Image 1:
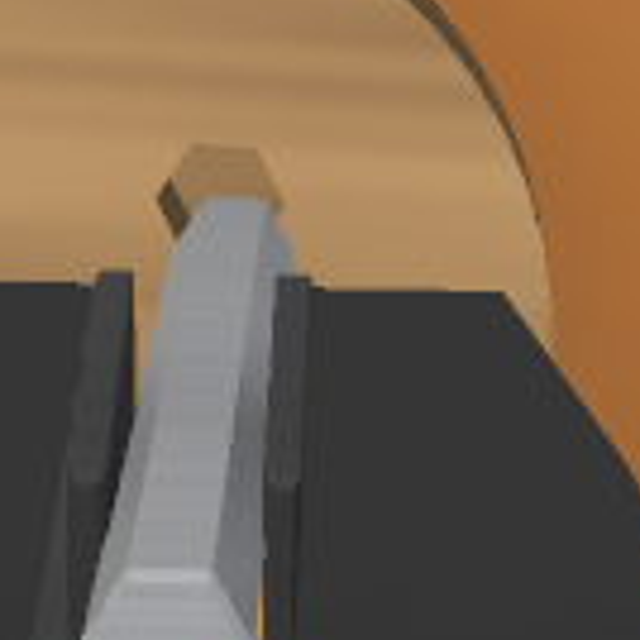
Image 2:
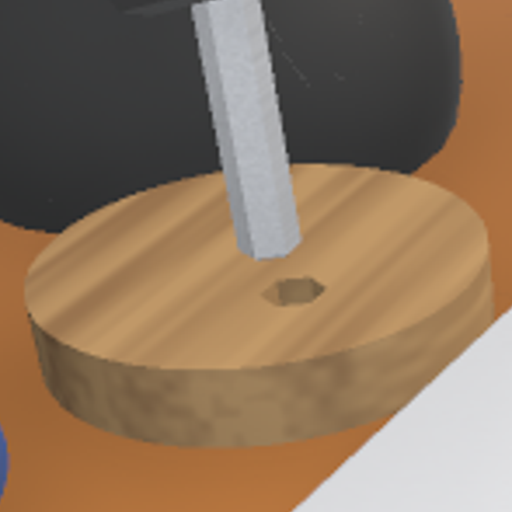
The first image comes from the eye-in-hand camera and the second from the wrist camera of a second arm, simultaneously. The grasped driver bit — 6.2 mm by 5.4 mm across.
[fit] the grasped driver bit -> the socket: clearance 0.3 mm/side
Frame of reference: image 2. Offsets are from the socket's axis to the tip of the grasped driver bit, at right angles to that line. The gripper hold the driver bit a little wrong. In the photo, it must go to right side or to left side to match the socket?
Right side
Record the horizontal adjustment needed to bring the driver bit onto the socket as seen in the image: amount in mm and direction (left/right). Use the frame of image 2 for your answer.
1.6 mm right
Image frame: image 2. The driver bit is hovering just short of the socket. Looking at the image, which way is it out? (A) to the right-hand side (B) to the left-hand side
B
